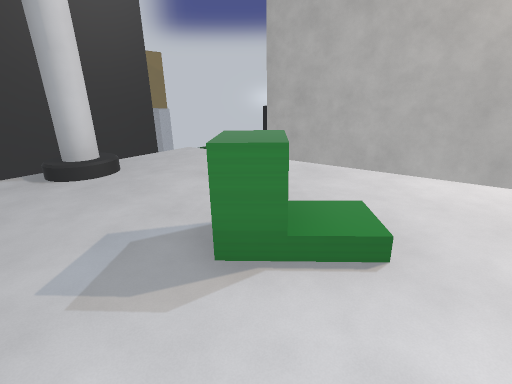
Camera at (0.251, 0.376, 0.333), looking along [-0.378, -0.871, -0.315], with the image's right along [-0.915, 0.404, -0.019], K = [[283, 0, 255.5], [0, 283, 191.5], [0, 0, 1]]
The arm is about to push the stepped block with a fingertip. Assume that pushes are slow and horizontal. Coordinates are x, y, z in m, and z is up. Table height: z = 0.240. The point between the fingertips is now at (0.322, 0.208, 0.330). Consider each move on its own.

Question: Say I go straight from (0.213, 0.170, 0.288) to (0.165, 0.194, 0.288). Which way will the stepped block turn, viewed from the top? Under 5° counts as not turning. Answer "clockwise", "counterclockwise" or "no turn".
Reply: clockwise

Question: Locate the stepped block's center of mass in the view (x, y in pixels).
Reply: (271, 199)

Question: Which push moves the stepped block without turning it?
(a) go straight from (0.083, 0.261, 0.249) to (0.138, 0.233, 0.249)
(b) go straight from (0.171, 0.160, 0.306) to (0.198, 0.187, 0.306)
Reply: (a)
